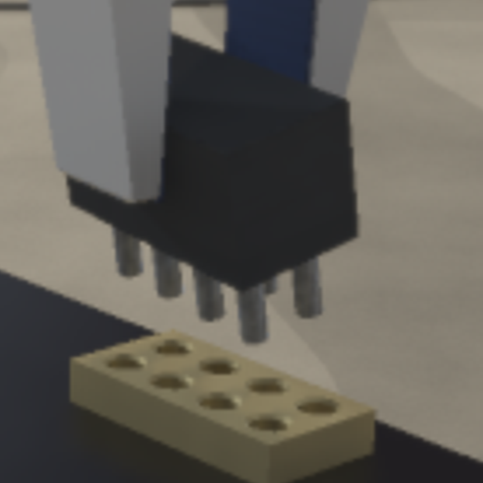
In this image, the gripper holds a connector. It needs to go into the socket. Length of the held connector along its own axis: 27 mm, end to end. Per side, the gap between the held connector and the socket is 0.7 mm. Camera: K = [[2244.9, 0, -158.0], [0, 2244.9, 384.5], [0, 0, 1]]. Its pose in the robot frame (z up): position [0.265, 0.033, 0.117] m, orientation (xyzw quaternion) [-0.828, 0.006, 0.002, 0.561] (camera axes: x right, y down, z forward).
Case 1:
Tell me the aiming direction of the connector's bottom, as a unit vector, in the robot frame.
[0.18, 0.15, -0.97]
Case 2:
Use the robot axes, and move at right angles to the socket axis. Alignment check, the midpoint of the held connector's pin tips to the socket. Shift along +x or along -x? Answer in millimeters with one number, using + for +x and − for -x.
0
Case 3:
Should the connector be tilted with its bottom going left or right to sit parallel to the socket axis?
Left
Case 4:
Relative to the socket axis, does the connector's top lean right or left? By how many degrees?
Left, 8°
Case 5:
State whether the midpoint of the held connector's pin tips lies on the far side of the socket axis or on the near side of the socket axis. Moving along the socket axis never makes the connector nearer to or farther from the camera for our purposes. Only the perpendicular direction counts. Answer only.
Far side
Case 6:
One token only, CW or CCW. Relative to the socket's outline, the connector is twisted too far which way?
CW
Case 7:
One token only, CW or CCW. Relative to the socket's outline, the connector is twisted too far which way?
CW
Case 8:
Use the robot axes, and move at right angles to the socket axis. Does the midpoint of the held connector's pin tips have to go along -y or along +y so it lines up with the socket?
-y
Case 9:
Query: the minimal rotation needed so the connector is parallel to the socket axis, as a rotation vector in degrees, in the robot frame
[-8, 10, 0]
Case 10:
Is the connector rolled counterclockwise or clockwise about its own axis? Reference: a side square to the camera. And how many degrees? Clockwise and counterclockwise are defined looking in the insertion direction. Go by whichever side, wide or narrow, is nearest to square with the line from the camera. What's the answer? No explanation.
Counterclockwise, 35°
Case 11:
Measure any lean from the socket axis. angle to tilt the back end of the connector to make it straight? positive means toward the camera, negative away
-10°
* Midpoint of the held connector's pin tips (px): [217, 290]
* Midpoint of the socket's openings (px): [219, 383]
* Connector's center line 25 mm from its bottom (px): [195, 100]
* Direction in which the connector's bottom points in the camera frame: [0.18, 0.85, 0.50]
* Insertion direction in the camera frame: [0.01, 0.93, 0.37]
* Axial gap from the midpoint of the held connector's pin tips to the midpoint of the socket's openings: 10 mm
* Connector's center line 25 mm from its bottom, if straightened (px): [228, 86]
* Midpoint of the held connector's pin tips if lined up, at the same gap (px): [223, 305]
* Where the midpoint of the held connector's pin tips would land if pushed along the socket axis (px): [213, 367]
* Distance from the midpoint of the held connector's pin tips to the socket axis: 5 mm
